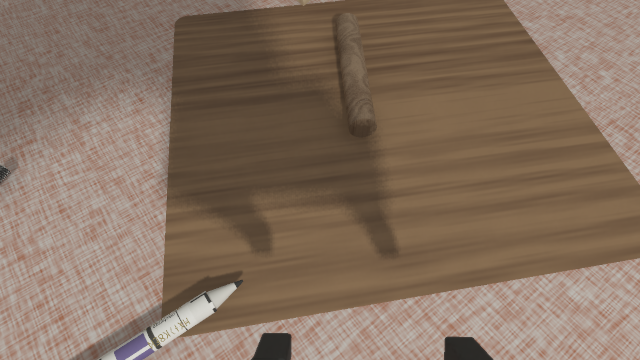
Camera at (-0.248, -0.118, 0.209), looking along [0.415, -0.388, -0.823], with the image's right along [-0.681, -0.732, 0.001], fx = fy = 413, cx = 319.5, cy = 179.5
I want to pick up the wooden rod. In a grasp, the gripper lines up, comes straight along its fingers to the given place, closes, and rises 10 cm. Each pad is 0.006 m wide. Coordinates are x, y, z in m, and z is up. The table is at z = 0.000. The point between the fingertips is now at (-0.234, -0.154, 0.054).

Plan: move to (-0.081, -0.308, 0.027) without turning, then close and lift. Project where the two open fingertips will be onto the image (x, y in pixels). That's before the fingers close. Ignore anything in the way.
(317, 33) and (393, 34)

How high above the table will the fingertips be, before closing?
0.027 m

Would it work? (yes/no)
no
